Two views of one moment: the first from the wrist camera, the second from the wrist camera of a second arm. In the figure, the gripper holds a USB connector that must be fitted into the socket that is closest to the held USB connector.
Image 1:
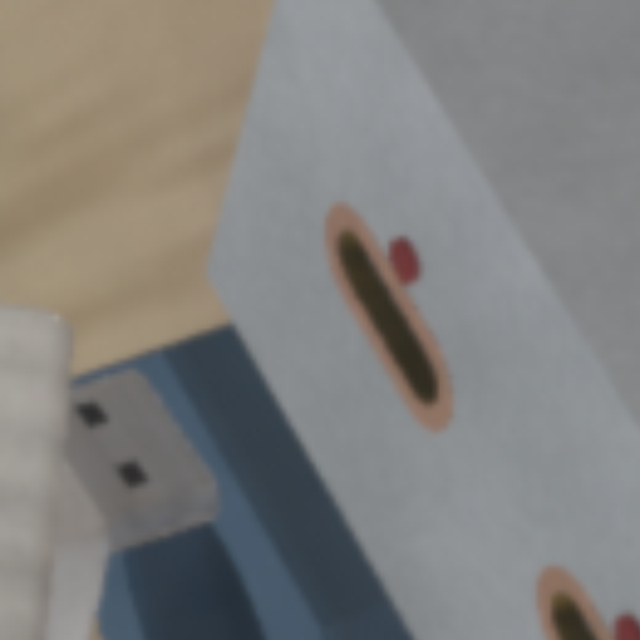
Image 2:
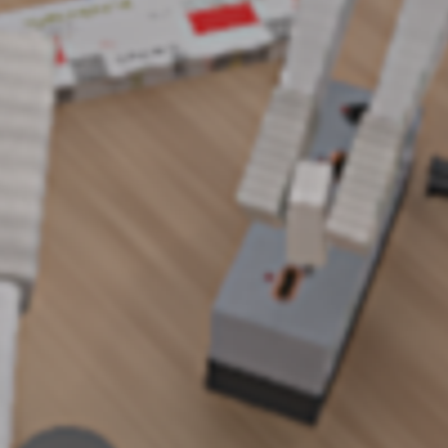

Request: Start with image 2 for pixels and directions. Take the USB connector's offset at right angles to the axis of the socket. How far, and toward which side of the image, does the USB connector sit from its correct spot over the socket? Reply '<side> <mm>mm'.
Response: right 4.2mm

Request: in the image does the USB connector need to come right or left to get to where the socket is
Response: left

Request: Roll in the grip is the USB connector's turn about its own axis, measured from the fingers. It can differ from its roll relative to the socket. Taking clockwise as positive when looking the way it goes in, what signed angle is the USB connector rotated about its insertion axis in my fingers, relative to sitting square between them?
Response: -9.8°

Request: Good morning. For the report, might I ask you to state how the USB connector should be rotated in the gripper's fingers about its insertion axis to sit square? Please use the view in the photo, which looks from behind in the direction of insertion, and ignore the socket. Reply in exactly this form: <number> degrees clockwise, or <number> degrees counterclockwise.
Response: 9.8 degrees clockwise

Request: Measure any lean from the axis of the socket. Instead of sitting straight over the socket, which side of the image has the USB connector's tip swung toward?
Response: Right

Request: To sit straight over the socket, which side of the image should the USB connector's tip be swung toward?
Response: Left

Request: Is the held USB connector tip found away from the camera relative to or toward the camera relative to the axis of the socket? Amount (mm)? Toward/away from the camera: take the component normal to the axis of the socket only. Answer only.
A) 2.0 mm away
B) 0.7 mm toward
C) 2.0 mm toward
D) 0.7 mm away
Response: B

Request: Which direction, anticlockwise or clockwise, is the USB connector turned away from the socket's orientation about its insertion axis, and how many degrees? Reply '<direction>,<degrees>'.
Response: anticlockwise,9.8

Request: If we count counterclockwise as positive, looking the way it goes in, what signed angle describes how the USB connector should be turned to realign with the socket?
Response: -9.8°
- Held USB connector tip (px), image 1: (176, 442)
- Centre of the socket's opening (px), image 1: (388, 317)
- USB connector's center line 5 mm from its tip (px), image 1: (73, 474)
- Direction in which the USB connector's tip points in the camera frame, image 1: [0.85, -0.31, 0.42]
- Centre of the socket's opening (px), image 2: (287, 283)
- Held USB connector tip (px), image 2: (309, 262)
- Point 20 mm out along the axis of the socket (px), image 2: (295, 228)
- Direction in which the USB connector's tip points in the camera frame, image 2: [0.10, 0.66, 0.75]
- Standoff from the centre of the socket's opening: 9.7 mm
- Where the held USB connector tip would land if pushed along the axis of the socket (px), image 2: (305, 289)
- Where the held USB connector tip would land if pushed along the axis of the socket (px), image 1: (371, 371)

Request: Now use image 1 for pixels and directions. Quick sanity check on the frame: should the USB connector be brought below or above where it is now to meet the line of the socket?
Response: Above

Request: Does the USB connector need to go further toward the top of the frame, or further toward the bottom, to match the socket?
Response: Further toward the top

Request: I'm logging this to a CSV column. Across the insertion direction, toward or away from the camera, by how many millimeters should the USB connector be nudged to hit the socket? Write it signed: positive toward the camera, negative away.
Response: 3.7

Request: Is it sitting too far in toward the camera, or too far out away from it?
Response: Too far out away from it
